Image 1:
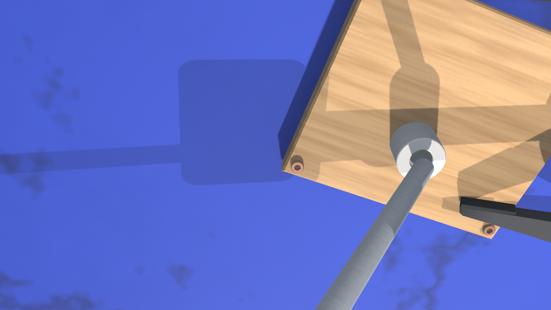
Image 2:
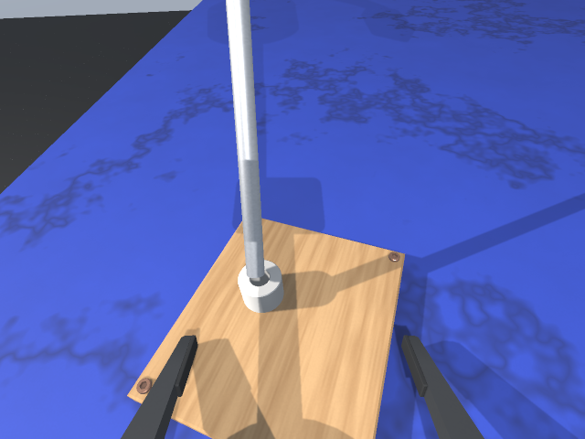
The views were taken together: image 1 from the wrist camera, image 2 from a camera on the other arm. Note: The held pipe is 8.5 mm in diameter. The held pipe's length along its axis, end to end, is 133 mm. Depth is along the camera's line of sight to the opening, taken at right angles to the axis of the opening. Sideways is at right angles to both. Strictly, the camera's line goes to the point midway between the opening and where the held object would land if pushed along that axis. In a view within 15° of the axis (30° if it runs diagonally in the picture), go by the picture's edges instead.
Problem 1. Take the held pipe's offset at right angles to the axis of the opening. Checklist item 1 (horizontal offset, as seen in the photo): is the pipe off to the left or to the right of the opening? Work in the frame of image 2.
Left

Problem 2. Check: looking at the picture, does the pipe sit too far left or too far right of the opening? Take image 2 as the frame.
Too far left

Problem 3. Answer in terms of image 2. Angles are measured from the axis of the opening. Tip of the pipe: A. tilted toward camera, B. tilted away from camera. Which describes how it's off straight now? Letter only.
A

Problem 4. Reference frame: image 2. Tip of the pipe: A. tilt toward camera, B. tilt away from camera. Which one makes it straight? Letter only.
B

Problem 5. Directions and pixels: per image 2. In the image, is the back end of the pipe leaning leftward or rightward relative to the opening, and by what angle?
Rightward, 8°

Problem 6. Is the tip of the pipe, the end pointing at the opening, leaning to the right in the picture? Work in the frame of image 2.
No
